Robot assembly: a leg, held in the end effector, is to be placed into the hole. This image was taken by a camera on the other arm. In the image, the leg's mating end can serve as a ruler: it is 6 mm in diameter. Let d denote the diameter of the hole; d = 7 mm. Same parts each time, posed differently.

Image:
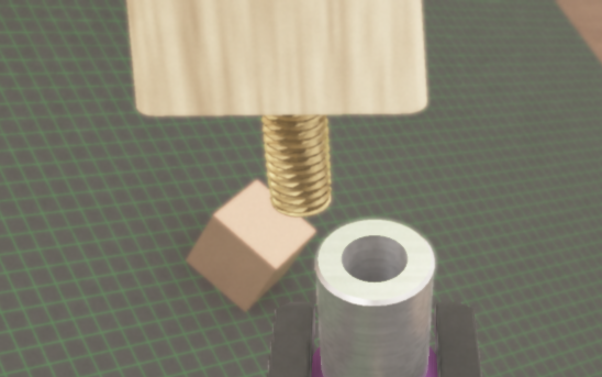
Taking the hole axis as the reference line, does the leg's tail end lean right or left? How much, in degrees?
0°
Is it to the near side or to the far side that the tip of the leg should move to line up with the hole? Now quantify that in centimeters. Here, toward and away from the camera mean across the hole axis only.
Far side, 0.2 cm
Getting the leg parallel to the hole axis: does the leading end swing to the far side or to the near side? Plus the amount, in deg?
Far side, 6°
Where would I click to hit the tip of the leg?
(300, 200)

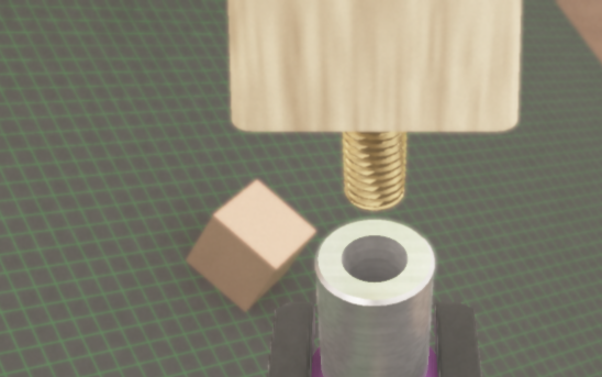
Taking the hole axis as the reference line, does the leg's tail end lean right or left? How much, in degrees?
0°
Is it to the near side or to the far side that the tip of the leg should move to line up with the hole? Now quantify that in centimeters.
0.0 cm
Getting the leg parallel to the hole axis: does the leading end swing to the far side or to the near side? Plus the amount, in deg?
0°
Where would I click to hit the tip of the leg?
(374, 191)

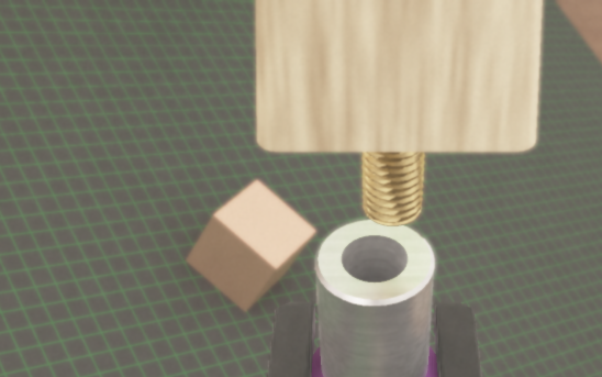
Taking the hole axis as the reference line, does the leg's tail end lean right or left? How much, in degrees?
0°
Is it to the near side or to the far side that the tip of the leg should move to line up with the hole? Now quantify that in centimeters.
0.0 cm
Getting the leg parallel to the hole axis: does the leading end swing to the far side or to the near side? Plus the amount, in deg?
0°
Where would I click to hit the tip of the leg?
(392, 207)

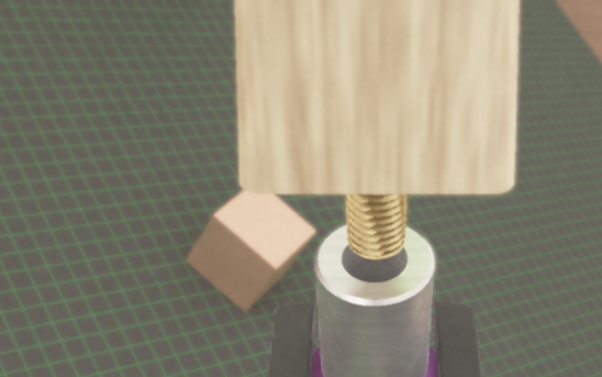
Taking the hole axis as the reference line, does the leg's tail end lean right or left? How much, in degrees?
0°
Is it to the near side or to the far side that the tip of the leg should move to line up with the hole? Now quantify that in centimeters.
Far side, 0.1 cm
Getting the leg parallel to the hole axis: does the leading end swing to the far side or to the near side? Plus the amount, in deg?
0°
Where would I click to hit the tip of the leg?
(376, 240)

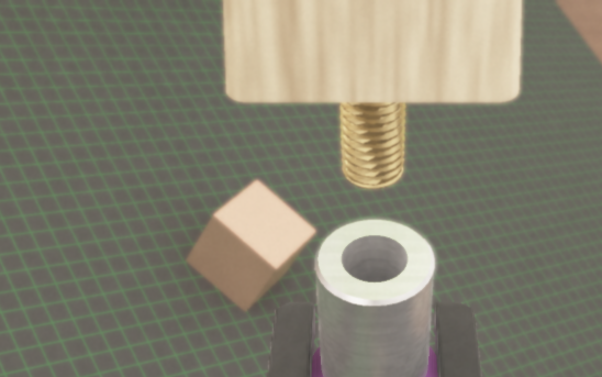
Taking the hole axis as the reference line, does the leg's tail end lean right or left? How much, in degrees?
0°
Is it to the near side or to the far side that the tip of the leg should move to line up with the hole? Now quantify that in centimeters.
0.0 cm
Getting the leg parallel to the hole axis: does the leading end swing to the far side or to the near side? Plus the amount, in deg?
0°
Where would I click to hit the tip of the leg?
(372, 170)

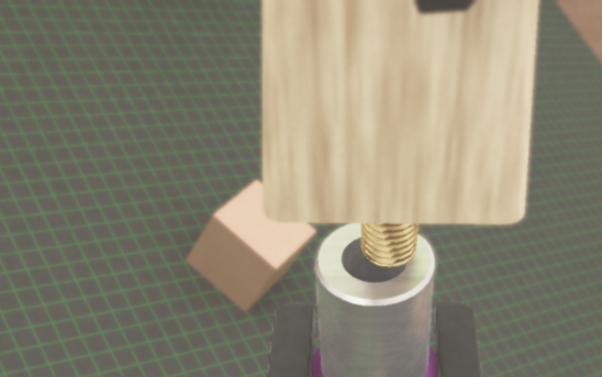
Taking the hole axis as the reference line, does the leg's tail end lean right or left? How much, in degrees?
Right, 1°
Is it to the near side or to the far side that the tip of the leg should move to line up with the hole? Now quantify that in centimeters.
Near side, 0.1 cm
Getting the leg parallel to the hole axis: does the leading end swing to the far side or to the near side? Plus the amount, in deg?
Near side, 5°
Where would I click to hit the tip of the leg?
(388, 247)

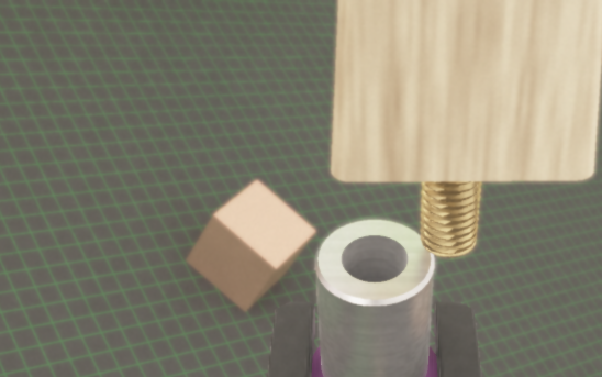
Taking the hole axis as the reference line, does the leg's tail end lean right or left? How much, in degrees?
Left, 1°
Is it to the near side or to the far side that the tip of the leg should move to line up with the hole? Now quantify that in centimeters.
Near side, 0.2 cm
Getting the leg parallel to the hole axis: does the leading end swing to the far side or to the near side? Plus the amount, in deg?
Far side, 4°
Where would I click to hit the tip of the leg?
(448, 240)

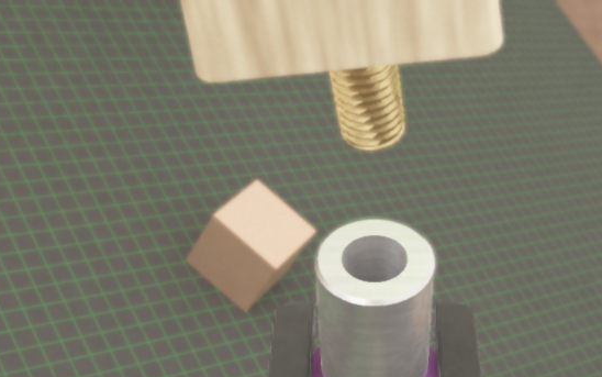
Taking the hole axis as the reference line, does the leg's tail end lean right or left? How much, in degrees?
Left, 7°
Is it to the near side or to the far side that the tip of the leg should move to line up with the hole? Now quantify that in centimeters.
0.0 cm
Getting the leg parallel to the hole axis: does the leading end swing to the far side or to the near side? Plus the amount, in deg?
Near side, 4°
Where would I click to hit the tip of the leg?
(373, 129)
